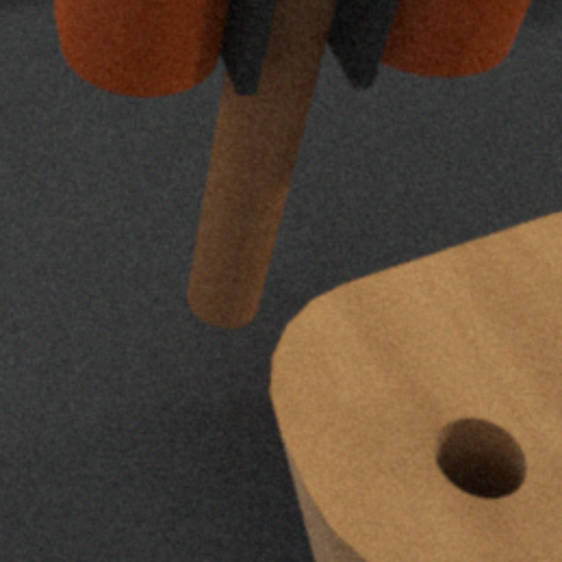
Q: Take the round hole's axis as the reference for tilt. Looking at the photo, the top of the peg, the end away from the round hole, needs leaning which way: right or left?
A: left

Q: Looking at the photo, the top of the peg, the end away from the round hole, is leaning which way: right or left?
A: right

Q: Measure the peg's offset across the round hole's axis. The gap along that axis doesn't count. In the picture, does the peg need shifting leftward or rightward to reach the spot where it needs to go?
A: It needs shifting rightward.

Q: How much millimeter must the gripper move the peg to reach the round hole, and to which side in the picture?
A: 18.5 mm to the right

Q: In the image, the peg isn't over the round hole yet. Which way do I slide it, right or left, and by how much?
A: Right, 18.5 mm

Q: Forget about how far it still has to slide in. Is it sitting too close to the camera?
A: No

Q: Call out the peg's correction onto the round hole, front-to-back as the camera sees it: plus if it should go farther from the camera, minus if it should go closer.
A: -9.7 mm

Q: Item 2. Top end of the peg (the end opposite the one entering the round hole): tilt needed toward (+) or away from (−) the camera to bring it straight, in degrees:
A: 4°

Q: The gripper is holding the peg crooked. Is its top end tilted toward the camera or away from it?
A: away
